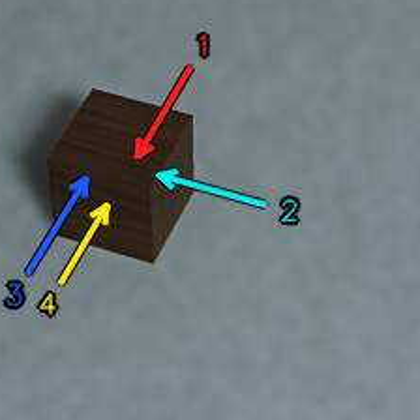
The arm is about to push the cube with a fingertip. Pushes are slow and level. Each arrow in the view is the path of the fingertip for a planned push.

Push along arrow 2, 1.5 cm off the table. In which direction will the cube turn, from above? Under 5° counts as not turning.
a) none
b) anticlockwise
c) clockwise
a
